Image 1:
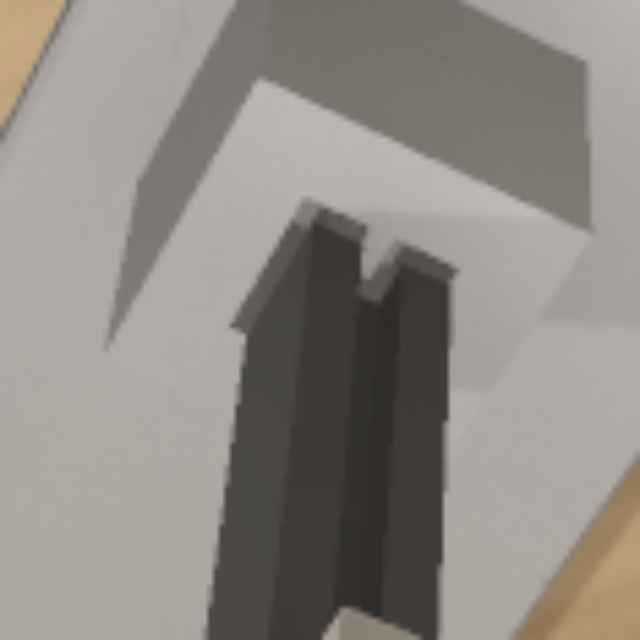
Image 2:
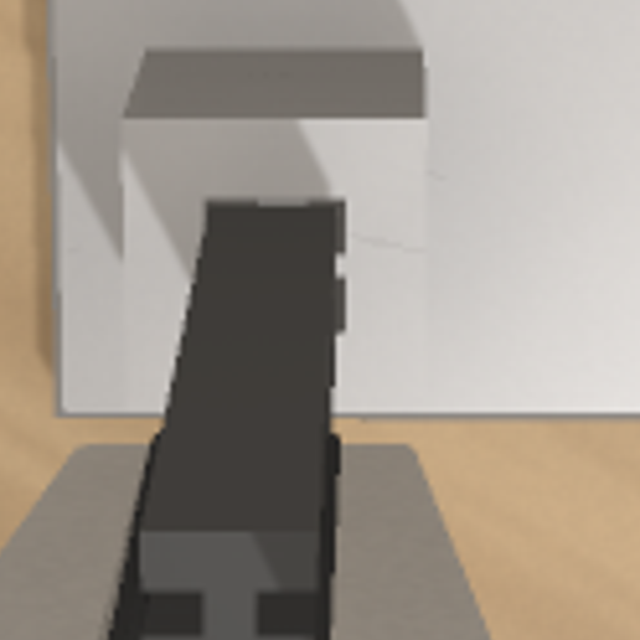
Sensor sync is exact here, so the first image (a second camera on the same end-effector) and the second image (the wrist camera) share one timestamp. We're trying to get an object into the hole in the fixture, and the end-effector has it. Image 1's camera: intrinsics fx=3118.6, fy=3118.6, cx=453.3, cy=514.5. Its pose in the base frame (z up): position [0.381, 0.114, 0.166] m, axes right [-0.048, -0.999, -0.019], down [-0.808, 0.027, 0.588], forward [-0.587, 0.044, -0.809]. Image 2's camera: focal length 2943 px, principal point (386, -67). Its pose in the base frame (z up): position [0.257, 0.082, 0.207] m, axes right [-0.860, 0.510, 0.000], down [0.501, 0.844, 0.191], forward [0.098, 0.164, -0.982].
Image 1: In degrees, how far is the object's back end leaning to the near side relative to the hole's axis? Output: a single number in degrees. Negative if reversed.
0
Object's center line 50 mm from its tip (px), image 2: (232, 587)
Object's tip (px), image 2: (273, 267)
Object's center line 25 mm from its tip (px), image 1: (323, 599)
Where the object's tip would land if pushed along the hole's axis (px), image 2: (273, 261)

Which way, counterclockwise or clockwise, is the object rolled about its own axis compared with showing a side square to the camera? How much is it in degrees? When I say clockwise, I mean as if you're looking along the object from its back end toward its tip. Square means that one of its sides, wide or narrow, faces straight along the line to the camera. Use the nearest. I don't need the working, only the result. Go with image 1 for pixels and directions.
Clockwise, 23 deg

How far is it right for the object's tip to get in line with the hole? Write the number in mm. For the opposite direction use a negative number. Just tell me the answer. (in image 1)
-0.3
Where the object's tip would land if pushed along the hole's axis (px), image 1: (349, 298)
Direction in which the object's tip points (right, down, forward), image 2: [0.00, -0.19, 0.98]
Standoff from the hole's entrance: 1.3 mm
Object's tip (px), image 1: (348, 312)
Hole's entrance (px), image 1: (343, 297)
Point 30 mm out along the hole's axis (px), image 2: (254, 432)
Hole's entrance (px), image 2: (275, 266)
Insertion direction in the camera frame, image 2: [0.00, -0.19, 0.98]

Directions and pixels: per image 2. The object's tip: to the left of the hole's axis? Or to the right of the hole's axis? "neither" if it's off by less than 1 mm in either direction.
neither
